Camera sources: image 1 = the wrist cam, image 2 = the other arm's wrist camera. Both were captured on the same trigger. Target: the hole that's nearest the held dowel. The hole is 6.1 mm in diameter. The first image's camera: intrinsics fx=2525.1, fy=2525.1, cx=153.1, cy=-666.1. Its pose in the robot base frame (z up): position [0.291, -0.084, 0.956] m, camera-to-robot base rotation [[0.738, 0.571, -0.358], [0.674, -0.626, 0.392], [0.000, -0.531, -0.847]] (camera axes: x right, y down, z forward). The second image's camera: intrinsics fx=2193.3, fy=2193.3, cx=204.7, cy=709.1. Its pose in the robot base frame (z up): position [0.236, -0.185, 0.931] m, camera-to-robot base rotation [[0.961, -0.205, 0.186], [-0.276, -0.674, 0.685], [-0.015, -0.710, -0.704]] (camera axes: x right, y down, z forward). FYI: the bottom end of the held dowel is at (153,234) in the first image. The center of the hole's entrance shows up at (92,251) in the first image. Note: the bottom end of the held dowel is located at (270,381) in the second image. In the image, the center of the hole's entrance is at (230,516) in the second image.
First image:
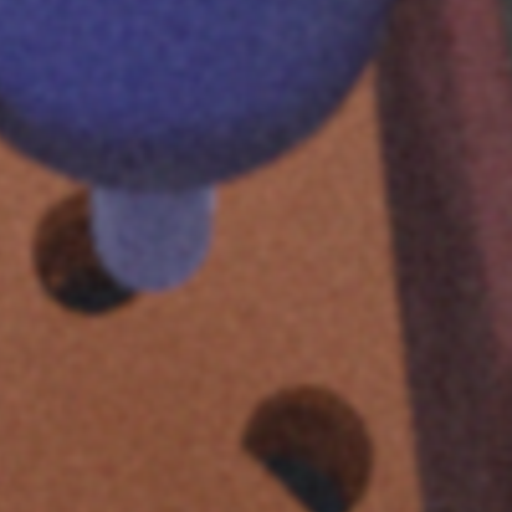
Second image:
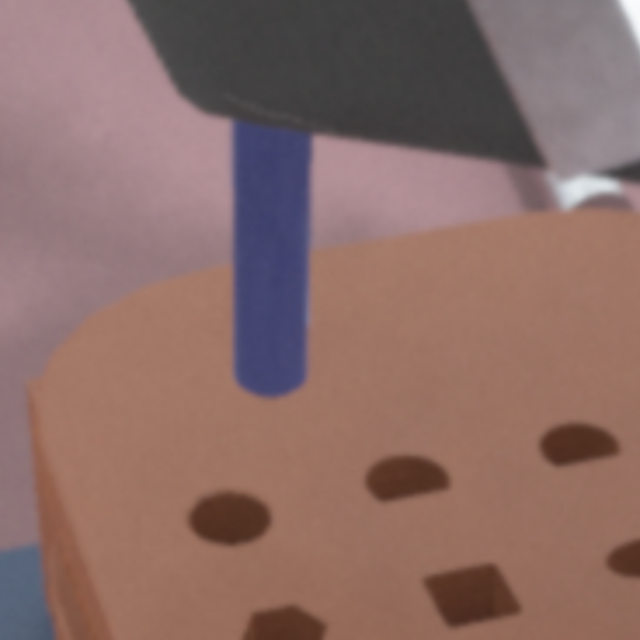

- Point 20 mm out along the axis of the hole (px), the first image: (82,145)
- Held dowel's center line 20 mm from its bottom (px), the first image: (153,114)
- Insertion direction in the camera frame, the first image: [0.00, 0.53, 0.85]
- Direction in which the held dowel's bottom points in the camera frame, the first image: [0.00, 0.53, 0.85]
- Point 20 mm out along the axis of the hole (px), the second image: (228,285)
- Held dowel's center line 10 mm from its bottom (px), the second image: (271,260)
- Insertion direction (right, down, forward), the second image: [0.02, 0.71, 0.70]
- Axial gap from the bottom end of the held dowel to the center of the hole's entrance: 11 mm
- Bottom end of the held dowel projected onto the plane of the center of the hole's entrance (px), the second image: (269,500)
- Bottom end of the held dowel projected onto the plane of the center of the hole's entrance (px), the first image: (153,284)
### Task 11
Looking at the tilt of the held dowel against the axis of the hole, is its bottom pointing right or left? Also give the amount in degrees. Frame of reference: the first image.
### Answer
0°
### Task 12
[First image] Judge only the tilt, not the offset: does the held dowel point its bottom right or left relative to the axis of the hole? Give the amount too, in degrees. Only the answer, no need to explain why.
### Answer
0°
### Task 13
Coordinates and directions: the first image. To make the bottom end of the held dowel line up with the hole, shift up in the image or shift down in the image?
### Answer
Up
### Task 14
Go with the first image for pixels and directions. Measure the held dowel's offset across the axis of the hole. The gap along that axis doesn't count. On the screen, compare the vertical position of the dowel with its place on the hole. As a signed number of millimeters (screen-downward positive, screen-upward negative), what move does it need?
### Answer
-2 mm
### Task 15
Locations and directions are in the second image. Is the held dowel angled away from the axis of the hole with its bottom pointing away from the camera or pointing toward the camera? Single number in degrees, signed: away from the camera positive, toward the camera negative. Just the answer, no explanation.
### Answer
0
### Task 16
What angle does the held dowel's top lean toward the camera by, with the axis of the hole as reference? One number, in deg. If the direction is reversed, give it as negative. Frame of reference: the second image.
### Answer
0
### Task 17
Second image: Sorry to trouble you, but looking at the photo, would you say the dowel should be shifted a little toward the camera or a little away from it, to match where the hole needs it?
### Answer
toward
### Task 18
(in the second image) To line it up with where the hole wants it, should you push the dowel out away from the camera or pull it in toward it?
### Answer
Pull in
